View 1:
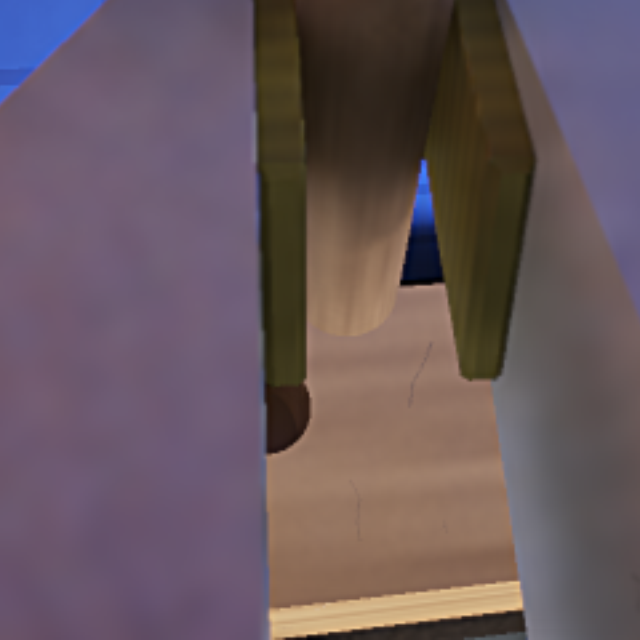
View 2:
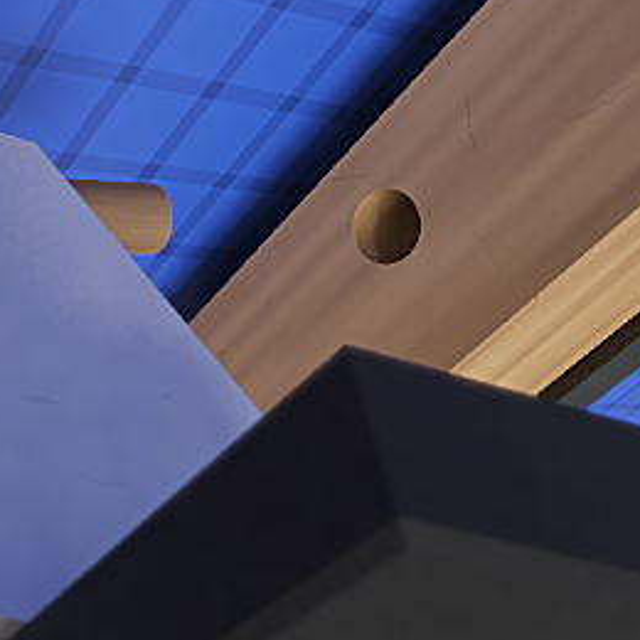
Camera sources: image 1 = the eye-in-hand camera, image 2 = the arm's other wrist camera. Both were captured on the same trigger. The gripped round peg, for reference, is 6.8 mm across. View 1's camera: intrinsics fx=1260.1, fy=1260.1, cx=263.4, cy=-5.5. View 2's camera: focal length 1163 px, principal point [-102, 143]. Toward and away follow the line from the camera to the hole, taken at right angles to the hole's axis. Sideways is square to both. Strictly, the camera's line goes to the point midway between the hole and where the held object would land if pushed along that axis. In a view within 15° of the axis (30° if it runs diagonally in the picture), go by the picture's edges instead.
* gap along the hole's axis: 40.3 mm
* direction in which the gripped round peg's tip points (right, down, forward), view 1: [0.01, 0.58, 0.82]
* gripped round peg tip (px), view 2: [149, 218]
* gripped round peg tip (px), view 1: [344, 284]
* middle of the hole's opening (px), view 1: [264, 405]
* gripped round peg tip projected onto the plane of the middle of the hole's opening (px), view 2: [404, 248]
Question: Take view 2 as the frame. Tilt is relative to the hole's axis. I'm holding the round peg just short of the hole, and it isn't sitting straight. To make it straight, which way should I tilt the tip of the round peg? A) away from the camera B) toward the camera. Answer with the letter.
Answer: A
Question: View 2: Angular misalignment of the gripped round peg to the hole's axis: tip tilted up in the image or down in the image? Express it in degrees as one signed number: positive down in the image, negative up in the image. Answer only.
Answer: -4
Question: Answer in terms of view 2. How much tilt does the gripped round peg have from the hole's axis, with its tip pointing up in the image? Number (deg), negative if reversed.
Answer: 4
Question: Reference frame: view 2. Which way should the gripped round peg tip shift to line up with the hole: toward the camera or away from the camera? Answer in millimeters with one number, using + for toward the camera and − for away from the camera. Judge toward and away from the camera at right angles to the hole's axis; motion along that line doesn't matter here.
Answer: -2.7
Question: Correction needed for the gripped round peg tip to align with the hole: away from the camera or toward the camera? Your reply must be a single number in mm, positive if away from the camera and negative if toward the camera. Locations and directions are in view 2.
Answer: 2.7
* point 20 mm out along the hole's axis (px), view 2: [271, 211]
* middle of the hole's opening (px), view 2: [385, 226]
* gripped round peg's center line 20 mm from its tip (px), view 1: [360, 132]
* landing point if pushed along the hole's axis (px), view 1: [269, 444]
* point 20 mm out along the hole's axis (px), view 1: [293, 334]
